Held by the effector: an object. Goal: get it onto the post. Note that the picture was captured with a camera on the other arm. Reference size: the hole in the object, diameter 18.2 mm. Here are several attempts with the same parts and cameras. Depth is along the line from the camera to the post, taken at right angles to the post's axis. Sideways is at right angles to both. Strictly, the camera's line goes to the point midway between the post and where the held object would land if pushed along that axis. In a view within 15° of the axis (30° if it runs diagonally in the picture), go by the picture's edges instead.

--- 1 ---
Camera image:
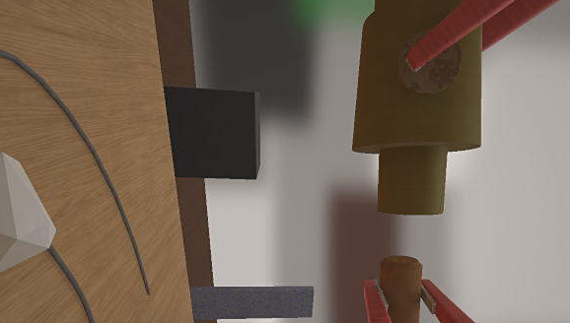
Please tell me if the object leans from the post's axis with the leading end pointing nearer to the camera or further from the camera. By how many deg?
0 degrees

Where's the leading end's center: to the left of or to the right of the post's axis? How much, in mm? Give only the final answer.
2.1 mm right

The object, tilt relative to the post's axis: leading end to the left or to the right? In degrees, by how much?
0 degrees

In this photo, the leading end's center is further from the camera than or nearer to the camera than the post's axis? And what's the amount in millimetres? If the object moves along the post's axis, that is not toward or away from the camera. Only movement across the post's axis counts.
9.1 mm nearer
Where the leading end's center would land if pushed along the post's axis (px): [406, 265]

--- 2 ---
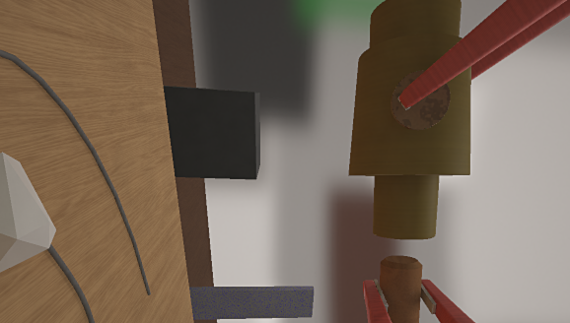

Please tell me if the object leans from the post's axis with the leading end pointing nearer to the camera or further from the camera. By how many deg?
0 degrees

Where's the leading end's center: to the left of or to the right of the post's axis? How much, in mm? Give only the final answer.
0.3 mm right

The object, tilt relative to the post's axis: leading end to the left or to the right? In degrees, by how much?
0 degrees

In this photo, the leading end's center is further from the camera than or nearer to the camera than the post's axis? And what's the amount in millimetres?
5.4 mm nearer
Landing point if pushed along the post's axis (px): [401, 262]

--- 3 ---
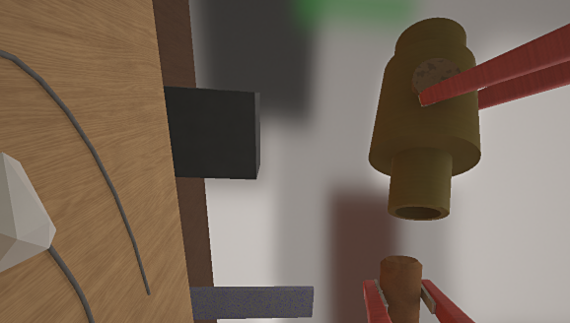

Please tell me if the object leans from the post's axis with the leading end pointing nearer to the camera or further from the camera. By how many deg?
22 degrees nearer

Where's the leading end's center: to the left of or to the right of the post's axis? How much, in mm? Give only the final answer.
5.5 mm right

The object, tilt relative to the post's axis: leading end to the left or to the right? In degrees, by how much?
1 degree left
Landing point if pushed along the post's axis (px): [414, 259]

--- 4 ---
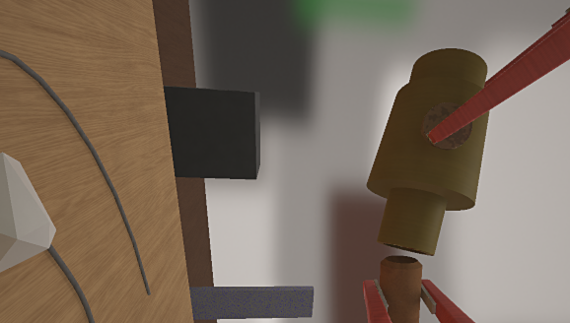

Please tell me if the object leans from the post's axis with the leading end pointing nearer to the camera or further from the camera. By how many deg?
16 degrees nearer

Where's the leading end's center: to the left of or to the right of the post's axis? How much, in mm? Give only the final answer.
1.1 mm right

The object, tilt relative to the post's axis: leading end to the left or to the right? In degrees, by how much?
11 degrees left

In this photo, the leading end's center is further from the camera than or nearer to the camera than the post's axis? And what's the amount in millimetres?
1.3 mm further
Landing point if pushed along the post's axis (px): [403, 258]

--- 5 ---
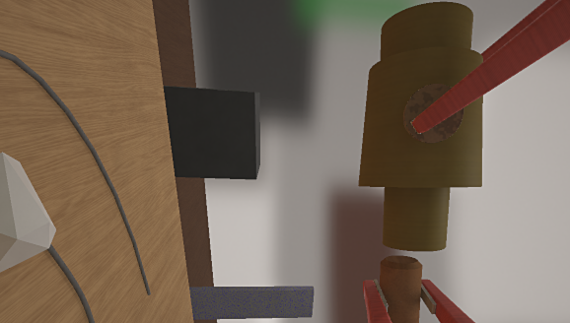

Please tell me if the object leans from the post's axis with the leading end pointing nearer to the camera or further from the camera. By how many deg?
0 degrees

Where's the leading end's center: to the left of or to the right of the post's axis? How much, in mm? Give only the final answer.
4.4 mm right

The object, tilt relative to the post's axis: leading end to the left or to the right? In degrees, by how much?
0 degrees

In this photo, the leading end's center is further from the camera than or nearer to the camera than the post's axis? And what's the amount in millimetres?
5.4 mm nearer
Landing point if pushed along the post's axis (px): [412, 263]

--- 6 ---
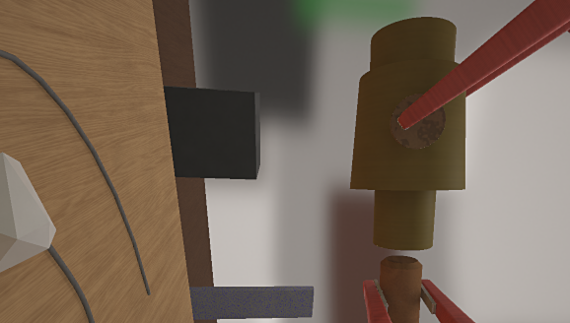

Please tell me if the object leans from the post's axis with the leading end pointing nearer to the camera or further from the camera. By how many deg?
0 degrees

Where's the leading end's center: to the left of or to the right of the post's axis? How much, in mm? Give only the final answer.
0.0 mm

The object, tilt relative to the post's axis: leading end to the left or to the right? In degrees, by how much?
0 degrees

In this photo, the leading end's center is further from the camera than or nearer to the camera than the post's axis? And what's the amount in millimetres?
0.0 mm
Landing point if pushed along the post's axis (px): [401, 259]

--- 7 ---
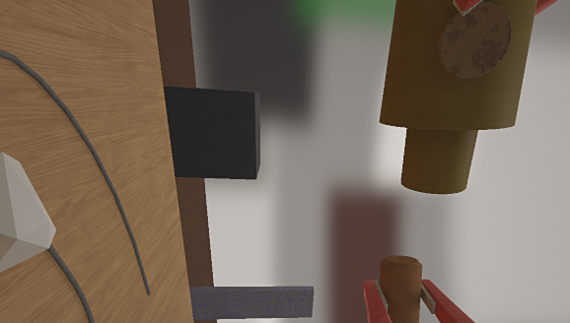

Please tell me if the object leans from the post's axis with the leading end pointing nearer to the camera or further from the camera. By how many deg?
16 degrees further

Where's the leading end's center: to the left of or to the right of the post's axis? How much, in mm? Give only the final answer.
10.4 mm right

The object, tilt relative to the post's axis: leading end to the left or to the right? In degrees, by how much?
4 degrees left

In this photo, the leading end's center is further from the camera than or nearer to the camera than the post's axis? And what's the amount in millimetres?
1.5 mm nearer
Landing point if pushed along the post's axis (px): [427, 262]

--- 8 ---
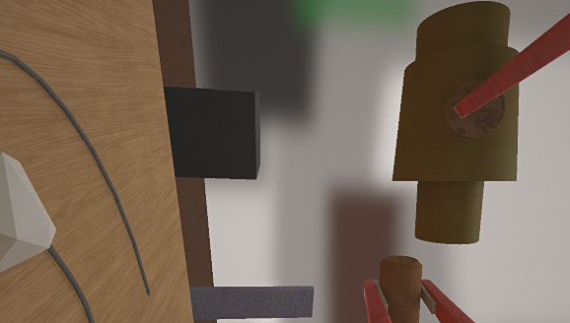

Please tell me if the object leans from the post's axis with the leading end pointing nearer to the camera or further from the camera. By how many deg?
0 degrees

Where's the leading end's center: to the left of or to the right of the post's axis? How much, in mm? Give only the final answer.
16.8 mm right

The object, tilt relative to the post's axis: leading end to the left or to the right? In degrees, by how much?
0 degrees
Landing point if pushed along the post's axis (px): [443, 261]
